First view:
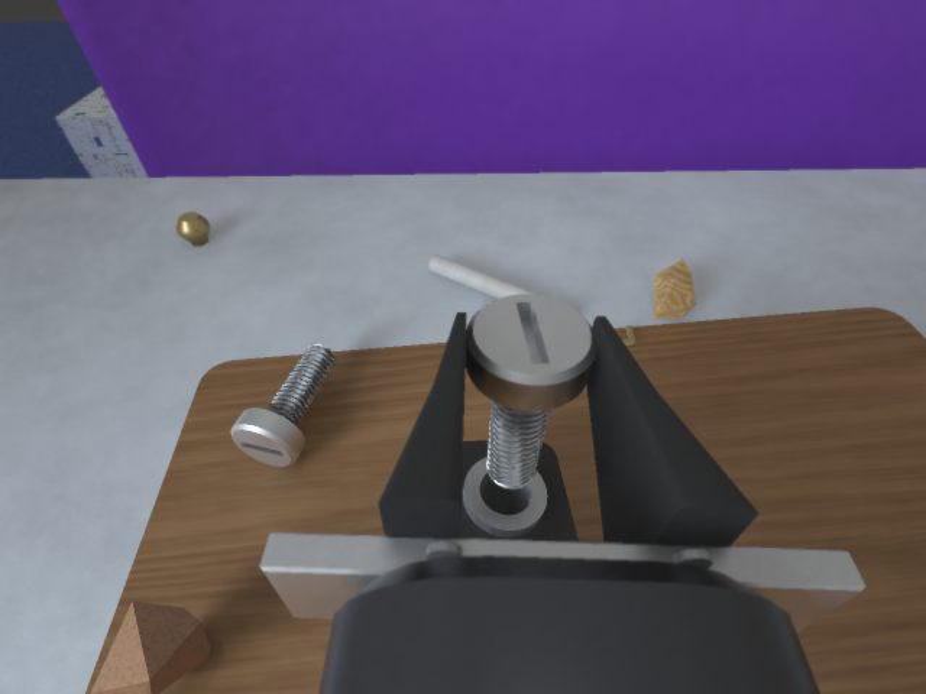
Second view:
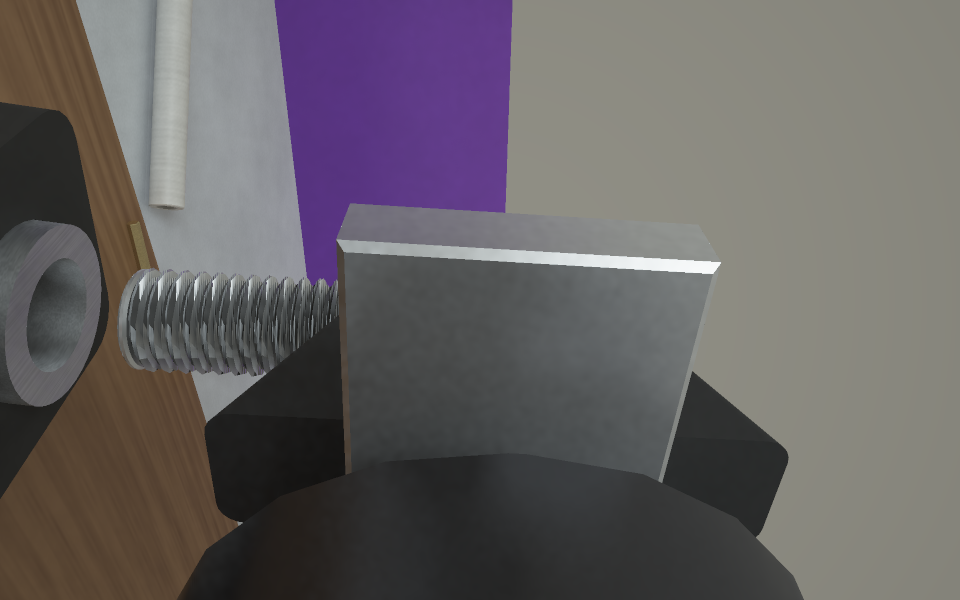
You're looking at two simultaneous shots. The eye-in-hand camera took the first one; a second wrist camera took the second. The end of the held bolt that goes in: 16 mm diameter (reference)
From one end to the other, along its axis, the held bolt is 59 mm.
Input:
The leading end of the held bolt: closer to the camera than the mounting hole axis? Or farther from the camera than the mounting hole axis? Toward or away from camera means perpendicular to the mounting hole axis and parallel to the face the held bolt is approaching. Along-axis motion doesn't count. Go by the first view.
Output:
Farther

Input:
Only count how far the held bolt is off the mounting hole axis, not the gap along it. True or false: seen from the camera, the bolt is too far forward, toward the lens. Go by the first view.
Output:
False
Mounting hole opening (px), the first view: [505, 490]
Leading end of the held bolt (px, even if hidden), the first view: [511, 467]
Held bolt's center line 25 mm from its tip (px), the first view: [518, 419]
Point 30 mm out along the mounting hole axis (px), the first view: [522, 437]
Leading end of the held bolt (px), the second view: [139, 318]
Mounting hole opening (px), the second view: [58, 315]
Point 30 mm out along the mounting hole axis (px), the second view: [261, 340]
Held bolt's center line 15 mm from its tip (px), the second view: [238, 324]
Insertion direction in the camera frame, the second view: [-0.99, -0.13, -0.08]
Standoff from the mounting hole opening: 11.1 mm
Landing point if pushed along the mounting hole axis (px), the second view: [64, 309]
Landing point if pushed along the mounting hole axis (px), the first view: [505, 486]

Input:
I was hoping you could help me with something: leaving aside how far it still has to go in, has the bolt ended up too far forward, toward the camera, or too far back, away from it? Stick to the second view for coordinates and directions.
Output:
back

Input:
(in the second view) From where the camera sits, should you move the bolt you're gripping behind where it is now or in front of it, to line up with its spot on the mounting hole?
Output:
In front

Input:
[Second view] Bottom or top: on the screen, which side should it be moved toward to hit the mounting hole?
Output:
bottom

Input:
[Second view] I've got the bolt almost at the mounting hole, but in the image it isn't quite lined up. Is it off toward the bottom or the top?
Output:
top
